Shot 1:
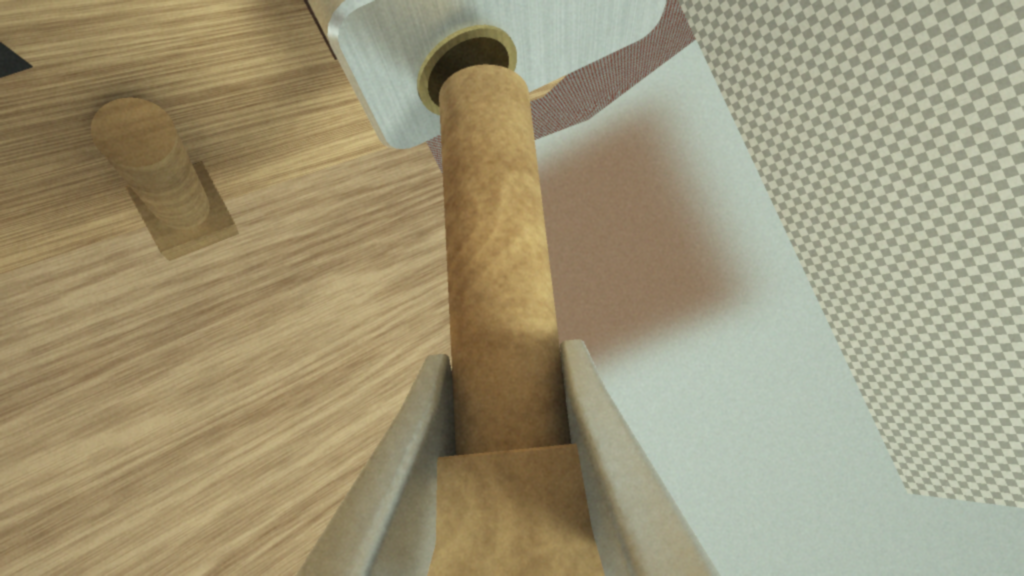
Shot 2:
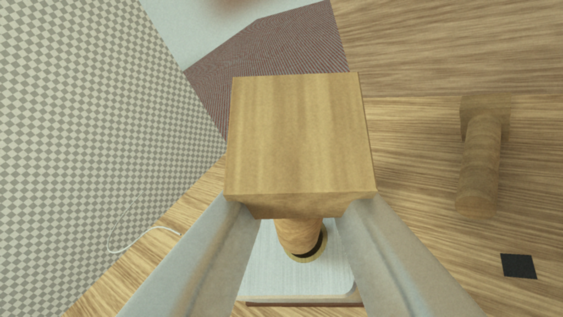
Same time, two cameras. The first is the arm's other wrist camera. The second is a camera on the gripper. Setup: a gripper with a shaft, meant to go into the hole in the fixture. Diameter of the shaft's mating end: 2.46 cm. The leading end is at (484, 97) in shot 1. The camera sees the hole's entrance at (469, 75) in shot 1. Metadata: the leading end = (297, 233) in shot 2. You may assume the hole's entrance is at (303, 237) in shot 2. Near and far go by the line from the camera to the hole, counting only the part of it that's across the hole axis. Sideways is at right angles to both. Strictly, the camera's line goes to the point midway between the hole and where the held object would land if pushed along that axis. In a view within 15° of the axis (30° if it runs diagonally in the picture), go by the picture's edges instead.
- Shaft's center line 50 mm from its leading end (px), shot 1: (498, 264)
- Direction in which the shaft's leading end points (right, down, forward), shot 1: [-0.09, -0.93, 0.36]
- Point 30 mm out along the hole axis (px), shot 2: (283, 225)
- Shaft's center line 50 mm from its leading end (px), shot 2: (297, 207)
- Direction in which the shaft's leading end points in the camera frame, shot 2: [0.05, 0.46, 0.89]
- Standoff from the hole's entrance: 8 mm
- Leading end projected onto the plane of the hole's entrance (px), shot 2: (302, 236)
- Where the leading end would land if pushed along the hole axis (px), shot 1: (471, 77)

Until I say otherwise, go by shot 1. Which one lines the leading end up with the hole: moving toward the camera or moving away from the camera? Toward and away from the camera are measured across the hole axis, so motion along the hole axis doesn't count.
Toward

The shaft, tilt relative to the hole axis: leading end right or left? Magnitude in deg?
Right, 21 deg

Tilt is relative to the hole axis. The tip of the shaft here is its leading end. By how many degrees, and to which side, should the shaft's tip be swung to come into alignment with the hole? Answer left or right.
21 degrees, left

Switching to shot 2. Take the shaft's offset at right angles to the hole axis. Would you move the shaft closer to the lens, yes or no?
Yes

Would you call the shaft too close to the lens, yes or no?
No
